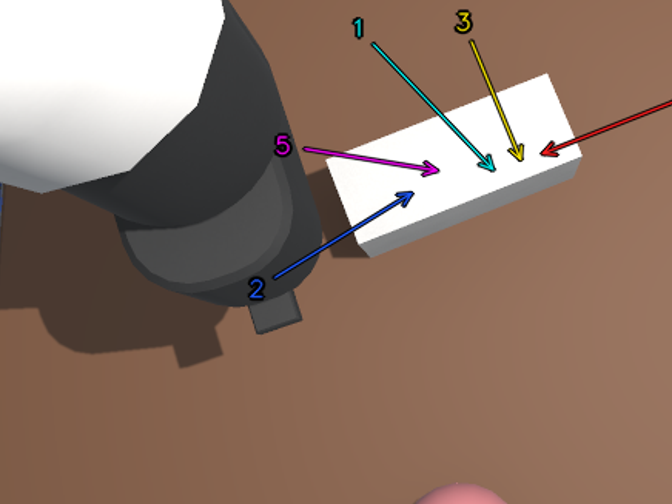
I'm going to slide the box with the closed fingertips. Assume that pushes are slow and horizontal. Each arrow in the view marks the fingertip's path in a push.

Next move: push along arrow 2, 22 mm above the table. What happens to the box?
It slides along with almost no turn.
